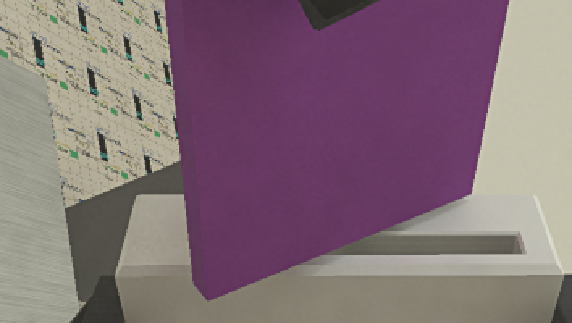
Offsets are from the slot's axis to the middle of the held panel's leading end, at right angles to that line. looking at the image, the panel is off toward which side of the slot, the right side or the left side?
the left side
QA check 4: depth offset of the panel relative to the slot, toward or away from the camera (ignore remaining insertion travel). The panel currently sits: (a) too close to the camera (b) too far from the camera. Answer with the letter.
a
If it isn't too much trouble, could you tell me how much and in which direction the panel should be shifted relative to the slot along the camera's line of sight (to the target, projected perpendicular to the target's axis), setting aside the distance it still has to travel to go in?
2 mm away from the camera
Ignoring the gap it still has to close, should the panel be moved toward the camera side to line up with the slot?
No
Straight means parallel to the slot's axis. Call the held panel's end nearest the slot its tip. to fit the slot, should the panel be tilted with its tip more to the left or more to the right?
right
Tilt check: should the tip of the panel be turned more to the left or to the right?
right
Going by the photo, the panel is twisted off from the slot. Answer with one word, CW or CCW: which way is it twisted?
CCW
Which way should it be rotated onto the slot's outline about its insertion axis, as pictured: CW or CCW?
CW
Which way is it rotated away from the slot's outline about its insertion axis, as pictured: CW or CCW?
CCW
